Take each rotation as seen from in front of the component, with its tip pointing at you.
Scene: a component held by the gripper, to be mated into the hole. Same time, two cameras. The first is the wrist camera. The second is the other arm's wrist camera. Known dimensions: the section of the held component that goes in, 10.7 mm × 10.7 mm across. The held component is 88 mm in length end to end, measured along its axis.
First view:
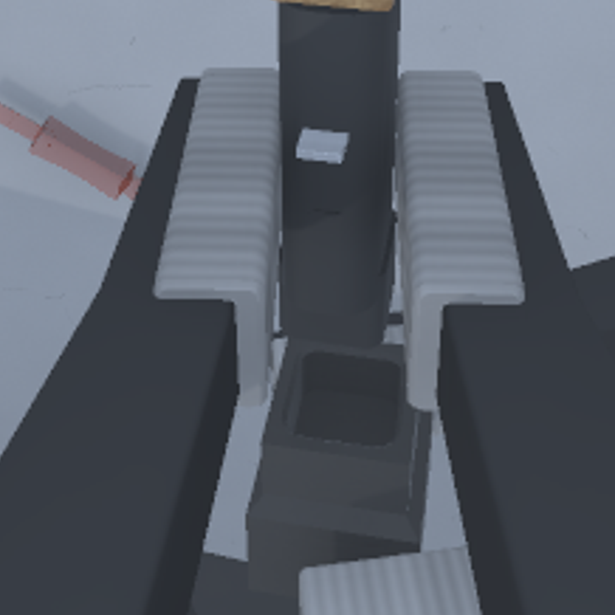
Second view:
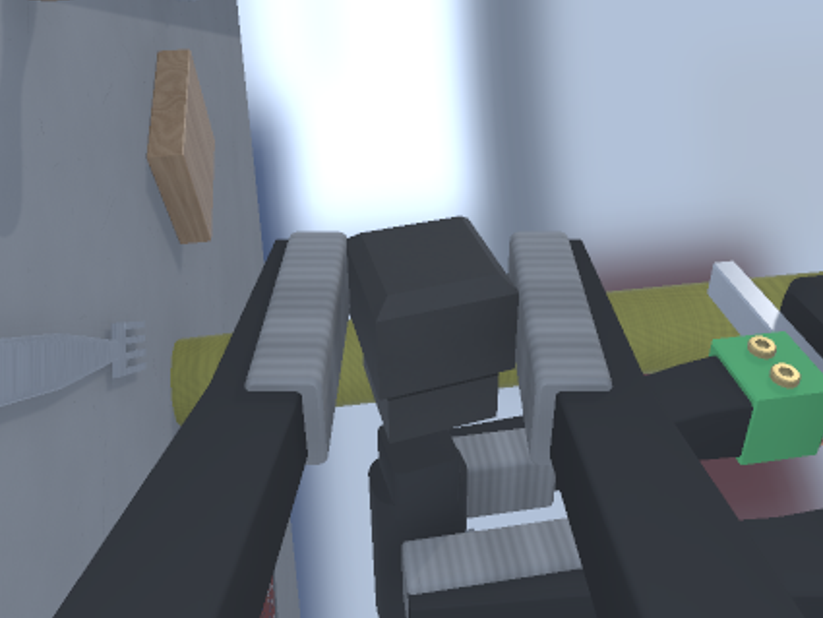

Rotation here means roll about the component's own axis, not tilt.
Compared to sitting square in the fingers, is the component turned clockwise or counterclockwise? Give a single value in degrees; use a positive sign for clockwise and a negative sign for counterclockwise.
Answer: -10
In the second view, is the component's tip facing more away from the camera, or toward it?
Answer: Toward
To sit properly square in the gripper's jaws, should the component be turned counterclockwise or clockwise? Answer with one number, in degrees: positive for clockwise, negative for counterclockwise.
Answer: 10
